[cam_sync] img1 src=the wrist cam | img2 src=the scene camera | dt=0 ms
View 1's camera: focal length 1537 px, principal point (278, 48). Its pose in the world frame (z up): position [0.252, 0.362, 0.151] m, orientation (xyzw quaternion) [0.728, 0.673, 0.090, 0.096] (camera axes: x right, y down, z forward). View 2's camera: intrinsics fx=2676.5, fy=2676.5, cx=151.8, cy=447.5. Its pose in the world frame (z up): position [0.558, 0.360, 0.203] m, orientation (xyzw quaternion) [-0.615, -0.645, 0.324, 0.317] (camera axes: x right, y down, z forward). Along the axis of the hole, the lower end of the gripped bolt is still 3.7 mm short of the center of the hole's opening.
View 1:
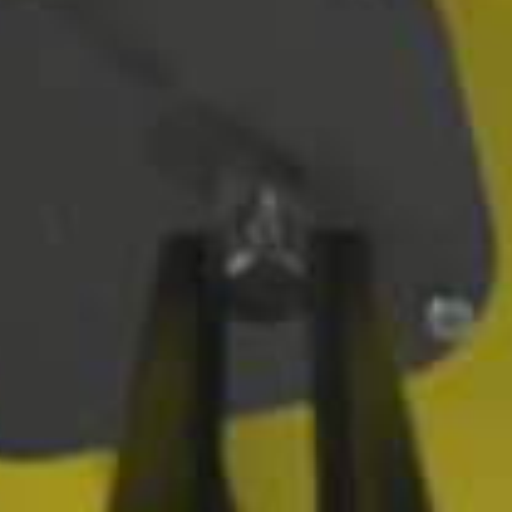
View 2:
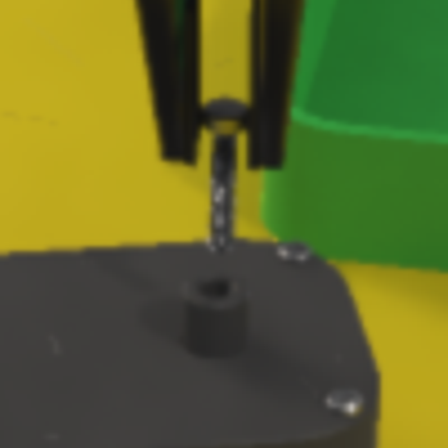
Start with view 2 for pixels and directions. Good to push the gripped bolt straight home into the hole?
Not yet. Swing the gripped bolt's tail end 3 degrees closer to the camera, pivoting on its leading end. Shift the gripped bolt 0.5 mm left and 2.8 mm closer to the camera. Then guide it straight in.
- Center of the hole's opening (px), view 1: (265, 224)
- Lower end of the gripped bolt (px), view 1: (268, 207)
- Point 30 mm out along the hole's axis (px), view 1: (261, 406)
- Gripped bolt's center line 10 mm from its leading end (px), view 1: (267, 252)
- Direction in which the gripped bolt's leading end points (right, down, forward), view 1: [0.00, -0.21, 0.98]
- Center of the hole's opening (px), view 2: (215, 286)
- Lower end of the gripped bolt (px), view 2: (221, 246)
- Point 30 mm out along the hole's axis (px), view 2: (222, 53)
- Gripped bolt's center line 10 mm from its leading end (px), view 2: (223, 168)
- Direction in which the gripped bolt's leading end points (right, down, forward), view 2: [-0.01, 0.84, 0.55]
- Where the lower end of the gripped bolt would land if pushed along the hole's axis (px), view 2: (220, 273)
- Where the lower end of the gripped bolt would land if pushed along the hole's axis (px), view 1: (268, 190)

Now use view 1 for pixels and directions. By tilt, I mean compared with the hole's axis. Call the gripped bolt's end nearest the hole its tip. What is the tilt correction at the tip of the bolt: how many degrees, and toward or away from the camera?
3° toward the camera

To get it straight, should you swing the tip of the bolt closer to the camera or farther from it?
closer
